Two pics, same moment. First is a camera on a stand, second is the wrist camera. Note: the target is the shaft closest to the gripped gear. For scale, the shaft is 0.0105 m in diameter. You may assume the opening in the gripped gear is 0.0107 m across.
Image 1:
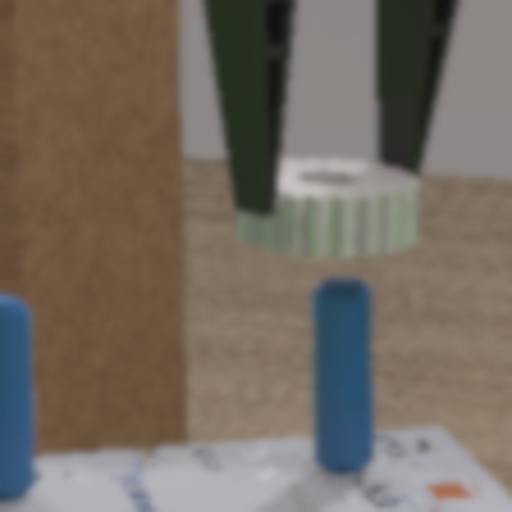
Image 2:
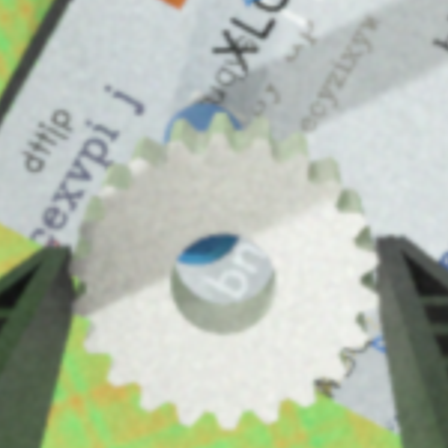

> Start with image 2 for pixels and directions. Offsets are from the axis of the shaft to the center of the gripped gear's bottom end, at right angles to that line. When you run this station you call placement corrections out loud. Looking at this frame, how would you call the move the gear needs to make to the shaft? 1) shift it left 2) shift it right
1
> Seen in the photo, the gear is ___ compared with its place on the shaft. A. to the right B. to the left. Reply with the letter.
A
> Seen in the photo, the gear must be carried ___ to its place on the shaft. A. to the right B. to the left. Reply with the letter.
B
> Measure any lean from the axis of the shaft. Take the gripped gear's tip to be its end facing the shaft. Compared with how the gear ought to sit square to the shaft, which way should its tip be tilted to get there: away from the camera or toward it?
Toward it
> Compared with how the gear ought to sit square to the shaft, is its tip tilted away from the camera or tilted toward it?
Away from the camera
